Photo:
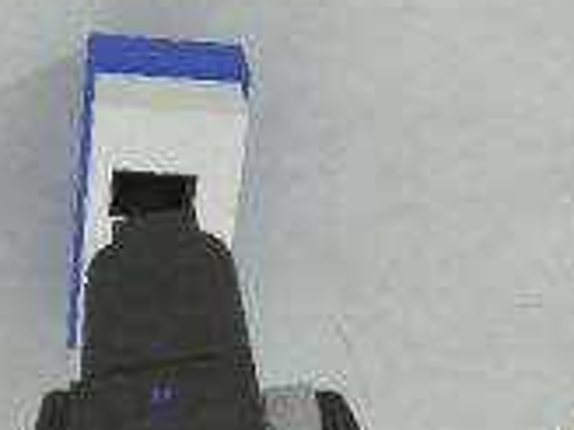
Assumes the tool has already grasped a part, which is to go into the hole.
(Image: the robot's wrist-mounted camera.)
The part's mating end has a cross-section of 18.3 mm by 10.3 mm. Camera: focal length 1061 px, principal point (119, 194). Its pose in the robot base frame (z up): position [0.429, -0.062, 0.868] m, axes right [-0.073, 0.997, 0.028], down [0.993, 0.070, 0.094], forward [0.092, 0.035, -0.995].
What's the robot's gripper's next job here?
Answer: Twist the part 15° clockwise, as seen from its tail end. Shift the part 0.6 mm left and 5.9 mm farther from the camera. Then slide it straight in.
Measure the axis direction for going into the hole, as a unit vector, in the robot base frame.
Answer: [-0.36, 0.00, -0.93]
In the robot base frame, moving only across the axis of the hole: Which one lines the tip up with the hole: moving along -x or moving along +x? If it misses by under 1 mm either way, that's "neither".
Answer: +x
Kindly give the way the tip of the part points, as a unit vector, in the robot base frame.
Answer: [-0.36, 0.00, -0.93]
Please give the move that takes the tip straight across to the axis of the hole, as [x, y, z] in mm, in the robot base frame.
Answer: [5.5, 0.2, -2.1]
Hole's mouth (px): (152, 196)
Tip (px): (157, 233)
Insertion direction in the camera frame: [0.00, -0.44, 0.90]
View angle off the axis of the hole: 26°
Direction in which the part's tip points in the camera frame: [0.00, -0.44, 0.90]
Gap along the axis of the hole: 30.5 mm
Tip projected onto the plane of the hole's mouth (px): (153, 174)
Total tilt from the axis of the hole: 0°
